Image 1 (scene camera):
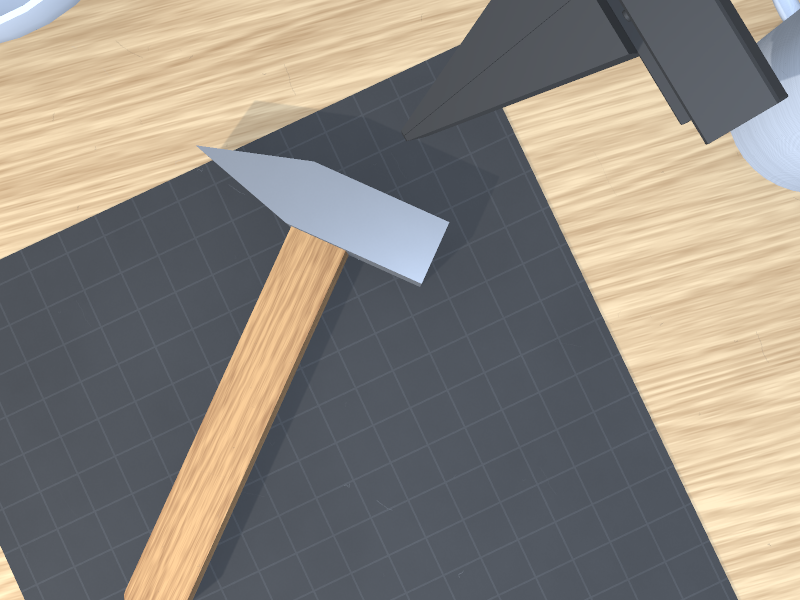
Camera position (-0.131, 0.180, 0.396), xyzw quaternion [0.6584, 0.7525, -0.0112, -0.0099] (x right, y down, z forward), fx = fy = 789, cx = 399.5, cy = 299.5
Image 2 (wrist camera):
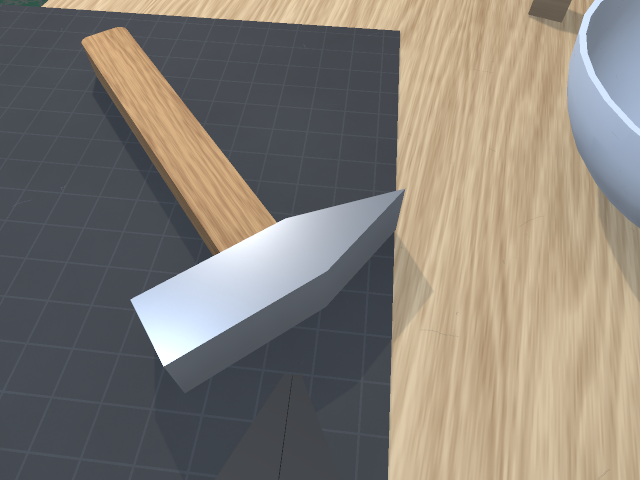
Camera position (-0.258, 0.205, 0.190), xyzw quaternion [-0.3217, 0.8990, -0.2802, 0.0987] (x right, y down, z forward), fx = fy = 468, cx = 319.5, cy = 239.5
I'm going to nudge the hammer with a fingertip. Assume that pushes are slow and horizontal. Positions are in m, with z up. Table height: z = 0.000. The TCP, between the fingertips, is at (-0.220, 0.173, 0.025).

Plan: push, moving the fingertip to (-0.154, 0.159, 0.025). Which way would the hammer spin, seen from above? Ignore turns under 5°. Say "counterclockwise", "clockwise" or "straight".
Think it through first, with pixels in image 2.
The push goes from (293, 393) to (195, 263).
In image 2, it goes mostly up.
The center of mass is at (255, 268). Projected to the push's height, it's at (252, 256).
The push's line passes left of the center of mass.
Pushing up, left of the center of mass, turns it clockwise.
Answer: clockwise

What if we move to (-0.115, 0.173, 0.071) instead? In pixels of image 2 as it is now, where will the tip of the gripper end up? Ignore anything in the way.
(60, 160)
